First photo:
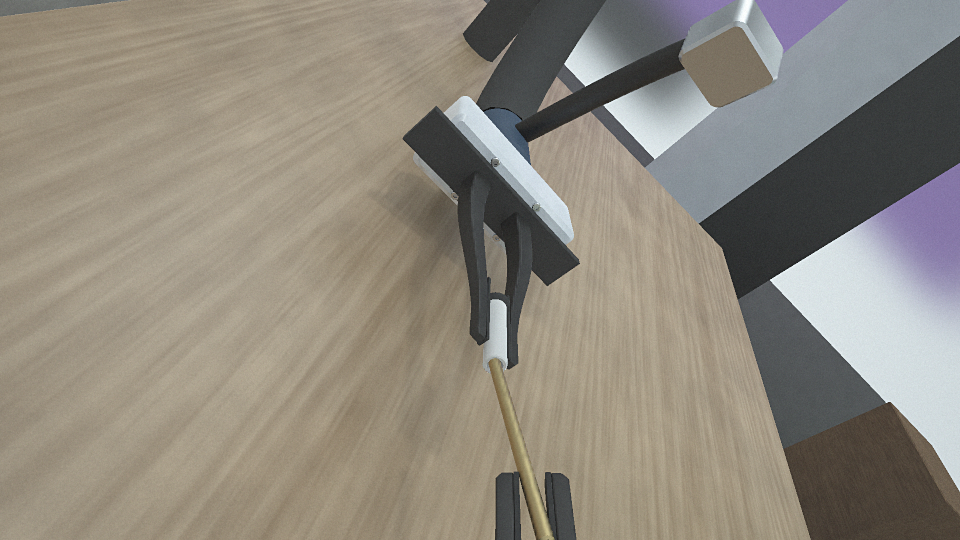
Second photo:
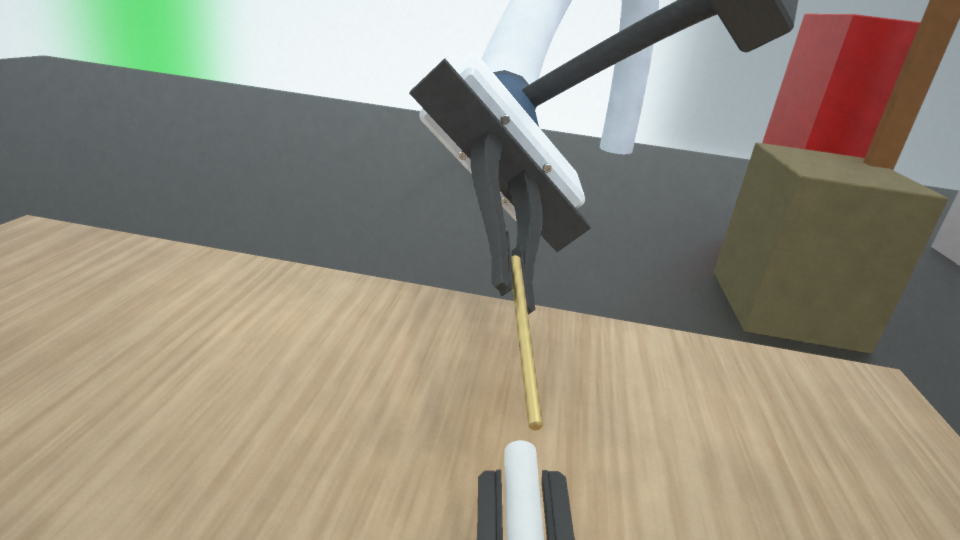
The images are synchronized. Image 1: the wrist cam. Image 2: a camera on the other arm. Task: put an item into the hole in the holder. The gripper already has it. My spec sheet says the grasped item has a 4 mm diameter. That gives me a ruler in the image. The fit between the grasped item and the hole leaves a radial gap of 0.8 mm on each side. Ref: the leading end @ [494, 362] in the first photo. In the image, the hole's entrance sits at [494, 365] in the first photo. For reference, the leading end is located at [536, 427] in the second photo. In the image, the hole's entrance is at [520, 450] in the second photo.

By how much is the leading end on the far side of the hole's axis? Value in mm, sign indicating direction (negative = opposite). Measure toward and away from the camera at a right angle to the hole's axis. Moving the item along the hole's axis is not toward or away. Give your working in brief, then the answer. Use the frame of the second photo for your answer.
The second photo: leading end at [536, 427], hole at [520, 450]
The first photo: leading end at [494, 362], hole at [494, 365]
Let g be the gap along the axis, d the offset away from the second photo's camera, and s the offset to the right in the second photo
s ≈ 4.7 mm
In the second photo it looks 5.7 mm out along the axis: 0.76 g - 0.65 d + 0.01 s = 5.7
In the first photo it looks -1.1 mm out along the axis: 0.66 g + 0.45 d - 0.61 s = -1.1
Solving: g = 4.8 mm, d = -3.1 mm
=> -3.1

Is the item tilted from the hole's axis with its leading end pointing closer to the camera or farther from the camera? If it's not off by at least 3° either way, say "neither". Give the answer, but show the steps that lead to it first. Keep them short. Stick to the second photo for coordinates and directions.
Leading end at [536, 427]
50 mm back along its center line: [519, 295]
If it were straight, that would be at [525, 317]
The difference has a component of 23.4 px closer to the camera
At about 2.41 px/mm, that's 23.4 / 2.41 = 9.7 mm
Its rear end leans asin(9.7 / 50) = 11° that way, so its leading end points farther from the camera
=> Farther

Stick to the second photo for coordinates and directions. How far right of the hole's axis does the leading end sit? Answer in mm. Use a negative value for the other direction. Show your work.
Leading end at [536, 427], hole at [520, 450]
Gap along the axis ≈ 4.7 mm
Pushed straight in, it lands at [537, 441]
Its miss has a component of 17.8 px right
Scale that way ≈ 3.79 px/mm
Offset = 17.8 / 3.79 = 4.7 mm
=> +4.7

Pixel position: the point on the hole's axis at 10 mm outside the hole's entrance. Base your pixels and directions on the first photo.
[494, 386]

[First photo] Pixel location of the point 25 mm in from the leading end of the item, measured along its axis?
[508, 412]

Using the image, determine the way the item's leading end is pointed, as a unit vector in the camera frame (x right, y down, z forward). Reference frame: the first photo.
[-0.15, -0.44, 0.88]

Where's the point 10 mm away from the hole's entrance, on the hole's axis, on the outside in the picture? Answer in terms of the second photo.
[518, 422]

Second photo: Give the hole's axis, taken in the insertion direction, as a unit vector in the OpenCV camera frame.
[-0.01, 0.52, -0.85]

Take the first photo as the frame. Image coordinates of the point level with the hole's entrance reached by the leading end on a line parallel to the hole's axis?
[494, 352]
